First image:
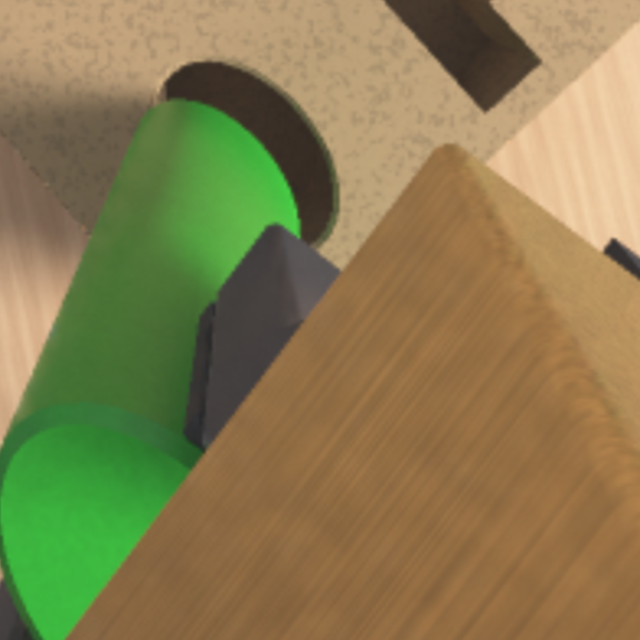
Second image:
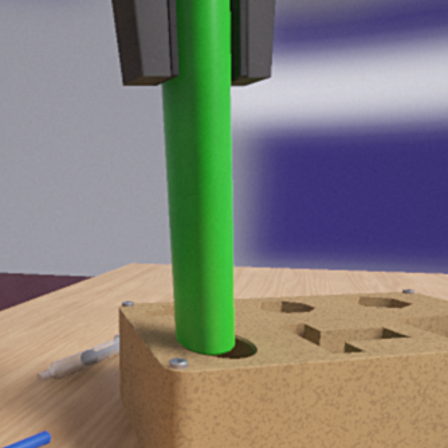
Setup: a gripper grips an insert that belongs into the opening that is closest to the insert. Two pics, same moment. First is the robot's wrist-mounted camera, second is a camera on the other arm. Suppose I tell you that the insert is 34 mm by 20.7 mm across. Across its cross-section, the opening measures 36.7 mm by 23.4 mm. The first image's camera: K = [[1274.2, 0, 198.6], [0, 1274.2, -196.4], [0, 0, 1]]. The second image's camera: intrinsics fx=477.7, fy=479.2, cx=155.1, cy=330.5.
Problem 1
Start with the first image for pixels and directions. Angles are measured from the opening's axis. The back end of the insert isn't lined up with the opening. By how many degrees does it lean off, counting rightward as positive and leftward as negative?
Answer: -1.8°

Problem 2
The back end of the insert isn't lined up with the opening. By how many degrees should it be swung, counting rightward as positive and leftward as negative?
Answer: +1.8°

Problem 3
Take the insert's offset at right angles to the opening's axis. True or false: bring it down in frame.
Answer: False

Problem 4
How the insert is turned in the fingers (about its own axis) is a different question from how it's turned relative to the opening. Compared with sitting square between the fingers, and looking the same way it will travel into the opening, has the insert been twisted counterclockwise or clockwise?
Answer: clockwise

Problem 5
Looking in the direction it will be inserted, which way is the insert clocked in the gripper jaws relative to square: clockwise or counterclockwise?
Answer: Clockwise

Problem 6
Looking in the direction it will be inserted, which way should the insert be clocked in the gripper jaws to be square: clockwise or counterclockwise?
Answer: Counterclockwise

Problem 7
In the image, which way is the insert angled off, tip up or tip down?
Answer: Tip up

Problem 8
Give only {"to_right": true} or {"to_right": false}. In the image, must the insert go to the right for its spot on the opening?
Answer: {"to_right": true}
